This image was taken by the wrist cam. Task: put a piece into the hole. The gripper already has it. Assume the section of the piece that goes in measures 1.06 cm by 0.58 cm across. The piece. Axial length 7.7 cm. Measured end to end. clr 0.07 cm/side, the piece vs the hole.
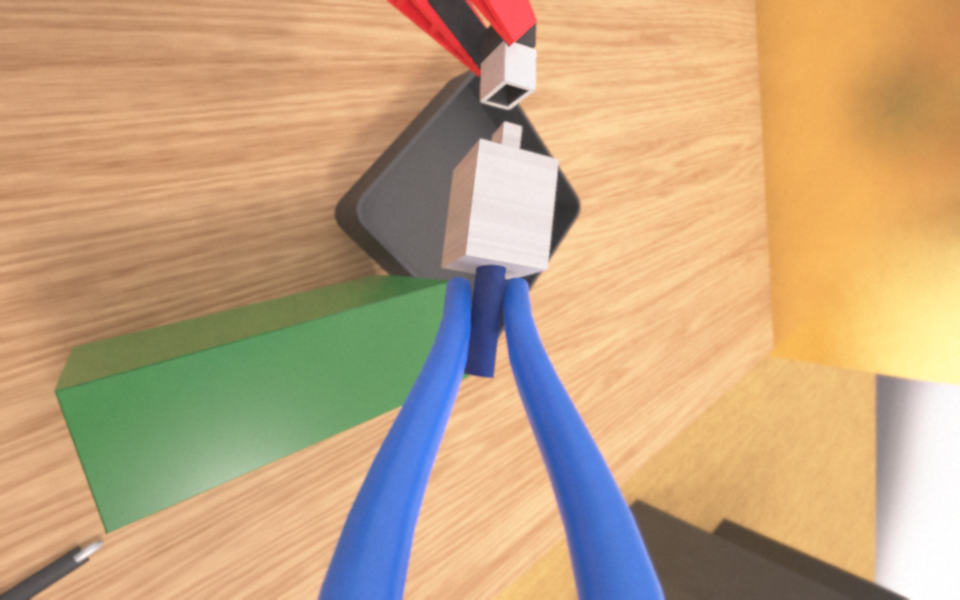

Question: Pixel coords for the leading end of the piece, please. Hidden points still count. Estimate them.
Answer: [506, 130]
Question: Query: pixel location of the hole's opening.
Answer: [506, 95]
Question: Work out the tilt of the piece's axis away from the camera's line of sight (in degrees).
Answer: 64 degrees
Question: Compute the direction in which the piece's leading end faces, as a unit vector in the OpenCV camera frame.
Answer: [0.11, -0.99, 0.11]
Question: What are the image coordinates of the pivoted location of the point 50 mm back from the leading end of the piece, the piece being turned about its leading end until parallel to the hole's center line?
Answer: [503, 289]
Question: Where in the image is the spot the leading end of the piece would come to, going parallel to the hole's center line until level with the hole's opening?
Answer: [507, 95]
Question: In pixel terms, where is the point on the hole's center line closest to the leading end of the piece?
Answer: [506, 131]
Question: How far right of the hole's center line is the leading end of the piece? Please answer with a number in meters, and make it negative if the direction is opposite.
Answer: 0.0002
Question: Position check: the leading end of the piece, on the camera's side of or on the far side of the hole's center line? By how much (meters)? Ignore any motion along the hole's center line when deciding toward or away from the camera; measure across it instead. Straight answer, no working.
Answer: Camera's side, 0.0002 m
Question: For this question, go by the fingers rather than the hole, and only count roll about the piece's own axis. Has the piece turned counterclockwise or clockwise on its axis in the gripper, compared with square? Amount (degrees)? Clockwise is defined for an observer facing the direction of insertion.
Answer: Clockwise, 19 degrees
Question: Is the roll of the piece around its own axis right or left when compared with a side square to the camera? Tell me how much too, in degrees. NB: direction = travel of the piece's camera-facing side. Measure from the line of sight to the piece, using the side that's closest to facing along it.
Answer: Right, 19 degrees
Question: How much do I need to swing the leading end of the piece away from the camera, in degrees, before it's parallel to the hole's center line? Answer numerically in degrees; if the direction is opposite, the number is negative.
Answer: -4
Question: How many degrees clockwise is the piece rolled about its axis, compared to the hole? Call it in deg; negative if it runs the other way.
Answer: -9
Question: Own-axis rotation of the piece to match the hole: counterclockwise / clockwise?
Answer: Clockwise
